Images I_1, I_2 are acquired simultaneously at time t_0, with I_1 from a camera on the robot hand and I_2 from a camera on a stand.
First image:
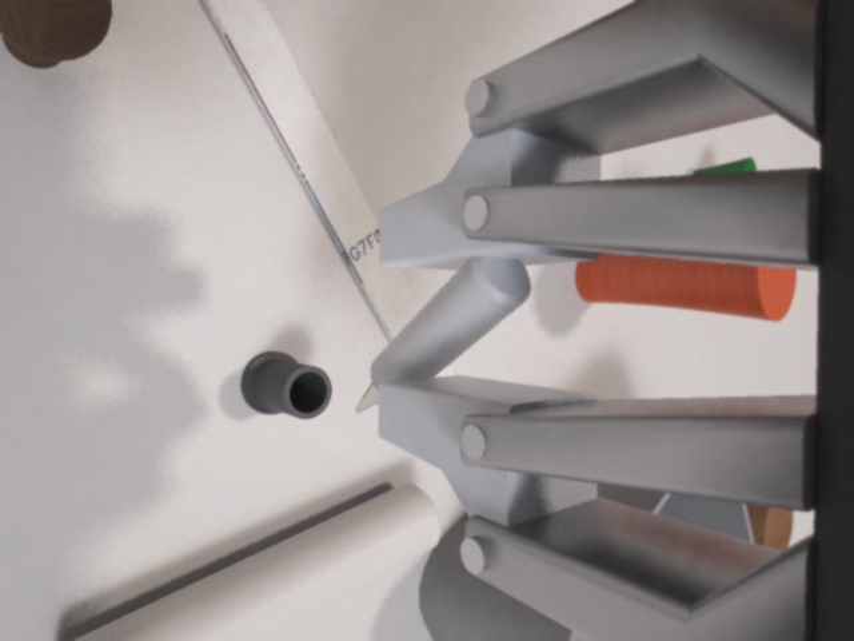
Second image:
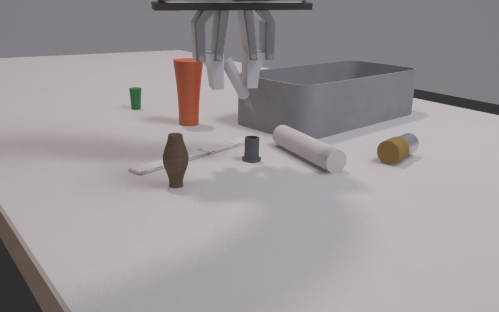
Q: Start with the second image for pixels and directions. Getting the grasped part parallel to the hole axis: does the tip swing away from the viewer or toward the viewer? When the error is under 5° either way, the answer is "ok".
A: toward
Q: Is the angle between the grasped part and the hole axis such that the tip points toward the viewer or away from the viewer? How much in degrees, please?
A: 17° away
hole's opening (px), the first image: [308, 392]
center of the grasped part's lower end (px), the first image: [357, 410]
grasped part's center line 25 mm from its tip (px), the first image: [406, 364]
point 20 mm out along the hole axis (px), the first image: [351, 404]
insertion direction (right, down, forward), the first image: [-0.64, -0.04, 0.77]
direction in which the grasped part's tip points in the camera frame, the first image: [-0.46, 0.46, 0.76]
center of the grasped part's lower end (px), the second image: [253, 113]
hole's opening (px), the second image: [252, 137]
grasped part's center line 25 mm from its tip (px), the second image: [241, 90]
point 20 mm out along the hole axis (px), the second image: [252, 116]
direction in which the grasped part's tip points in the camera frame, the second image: [0.42, 0.76, 0.50]
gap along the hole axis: 23.1 mm
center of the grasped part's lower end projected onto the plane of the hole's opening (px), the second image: [253, 137]
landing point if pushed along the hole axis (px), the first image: [307, 396]
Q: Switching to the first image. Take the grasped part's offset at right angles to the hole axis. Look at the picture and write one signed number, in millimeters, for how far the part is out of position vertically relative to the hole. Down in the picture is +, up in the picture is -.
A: +0.9 mm
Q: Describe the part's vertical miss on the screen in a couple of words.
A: Too far down
